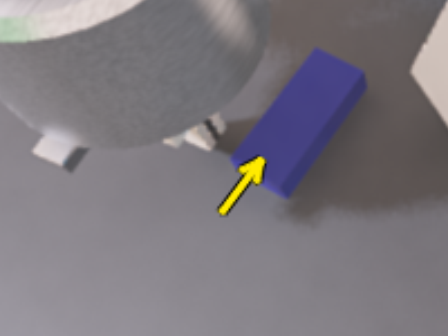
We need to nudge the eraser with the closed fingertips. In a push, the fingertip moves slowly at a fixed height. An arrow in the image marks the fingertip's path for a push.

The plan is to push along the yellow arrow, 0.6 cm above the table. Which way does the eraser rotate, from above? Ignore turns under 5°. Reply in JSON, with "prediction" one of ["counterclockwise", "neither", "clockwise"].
{"prediction": "neither"}
